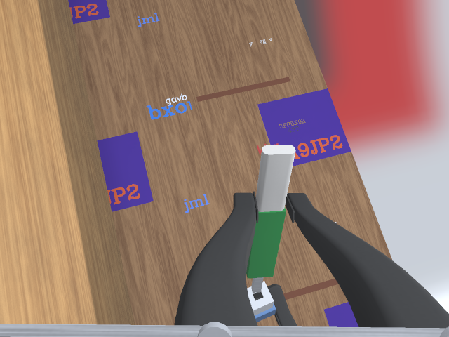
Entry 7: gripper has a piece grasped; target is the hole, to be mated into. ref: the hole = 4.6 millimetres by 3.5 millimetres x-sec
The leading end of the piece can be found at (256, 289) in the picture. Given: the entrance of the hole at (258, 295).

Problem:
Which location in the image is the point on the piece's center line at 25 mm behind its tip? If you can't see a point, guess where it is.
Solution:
(261, 257)

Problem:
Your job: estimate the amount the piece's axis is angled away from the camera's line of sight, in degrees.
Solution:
33

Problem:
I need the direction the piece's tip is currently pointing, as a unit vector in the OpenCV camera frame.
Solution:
[-0.04, 0.75, 0.66]

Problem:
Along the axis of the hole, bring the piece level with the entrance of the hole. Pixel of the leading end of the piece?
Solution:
(255, 295)

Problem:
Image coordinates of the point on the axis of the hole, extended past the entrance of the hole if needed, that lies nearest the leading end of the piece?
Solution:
(258, 290)

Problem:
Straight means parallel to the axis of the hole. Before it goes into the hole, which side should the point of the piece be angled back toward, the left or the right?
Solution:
It should be angled back toward the right.

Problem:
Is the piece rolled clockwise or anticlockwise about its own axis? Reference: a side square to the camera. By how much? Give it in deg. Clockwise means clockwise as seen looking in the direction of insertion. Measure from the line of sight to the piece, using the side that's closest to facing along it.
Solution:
Hard to tell from this view: somewhere between 6° clockwise and 23° anticlockwise. A closer look or another angle would help.

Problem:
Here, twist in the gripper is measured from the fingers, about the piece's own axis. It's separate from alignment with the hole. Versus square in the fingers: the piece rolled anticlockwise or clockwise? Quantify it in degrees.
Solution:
Unclear from this view: somewhere between 13° clockwise and 16° anticlockwise. A closer look or another angle would help.

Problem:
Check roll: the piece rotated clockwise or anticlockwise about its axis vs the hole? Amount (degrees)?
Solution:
Hard to tell from this view: somewhere between 38° clockwise and 9° clockwise. A closer look or another angle would help.

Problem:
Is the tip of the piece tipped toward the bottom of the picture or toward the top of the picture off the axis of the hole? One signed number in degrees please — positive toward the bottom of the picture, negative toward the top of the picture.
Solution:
19

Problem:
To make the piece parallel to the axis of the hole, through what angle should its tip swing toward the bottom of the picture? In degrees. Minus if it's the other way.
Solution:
-19
